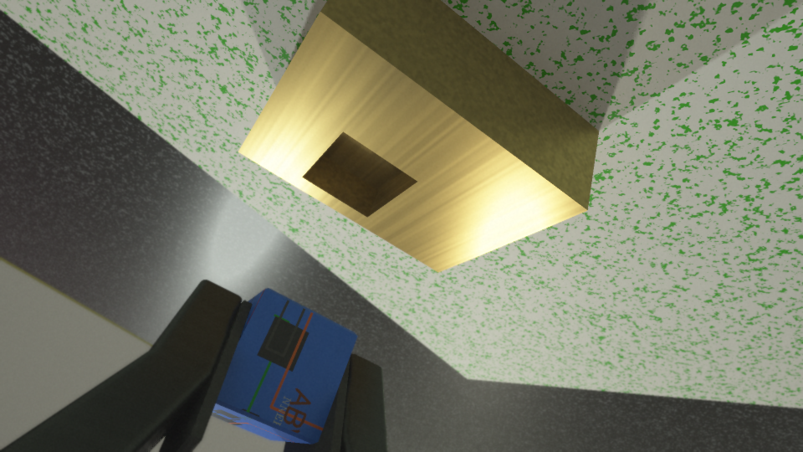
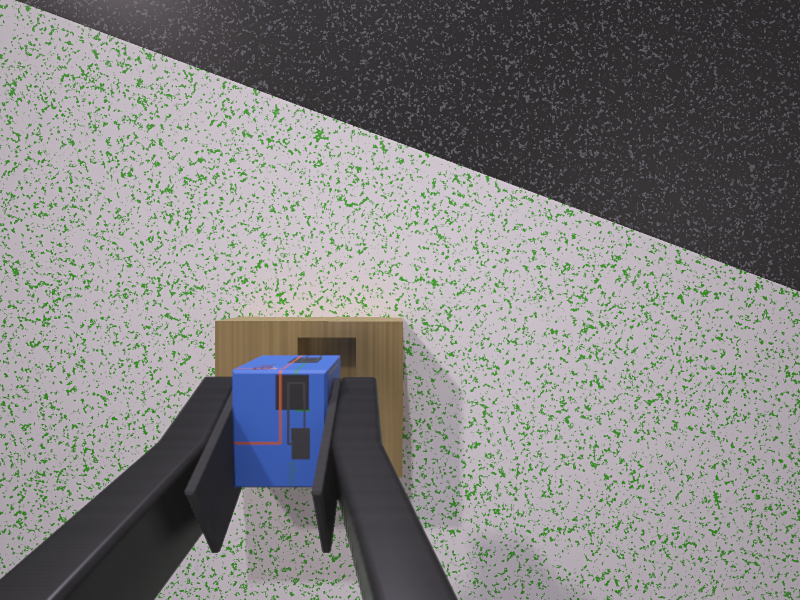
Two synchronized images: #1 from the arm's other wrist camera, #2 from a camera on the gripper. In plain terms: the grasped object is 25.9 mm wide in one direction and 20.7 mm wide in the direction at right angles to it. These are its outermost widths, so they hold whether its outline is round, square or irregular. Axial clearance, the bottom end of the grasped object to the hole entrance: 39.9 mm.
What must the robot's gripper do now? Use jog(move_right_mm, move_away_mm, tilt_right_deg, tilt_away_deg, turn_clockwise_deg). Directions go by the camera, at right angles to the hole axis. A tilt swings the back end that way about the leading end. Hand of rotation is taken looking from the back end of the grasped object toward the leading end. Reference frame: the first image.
jog(0.0, -0.1, 0, 0, 0)
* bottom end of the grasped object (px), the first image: (291, 321)
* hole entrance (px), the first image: (356, 179)
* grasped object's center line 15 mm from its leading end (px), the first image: (260, 389)
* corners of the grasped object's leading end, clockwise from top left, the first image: (236, 310), (268, 287), (354, 332), (309, 347)
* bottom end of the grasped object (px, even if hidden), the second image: (302, 402)
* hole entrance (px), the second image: (326, 373)
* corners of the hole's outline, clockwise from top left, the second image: (297, 337), (356, 337), (356, 409), (297, 409)
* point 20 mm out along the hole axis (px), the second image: (316, 386)
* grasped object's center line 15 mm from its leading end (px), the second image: (287, 420)
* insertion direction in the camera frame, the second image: [-0.01, -0.02, 1.00]
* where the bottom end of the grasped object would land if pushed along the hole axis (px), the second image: (326, 373)
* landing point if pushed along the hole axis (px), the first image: (356, 179)
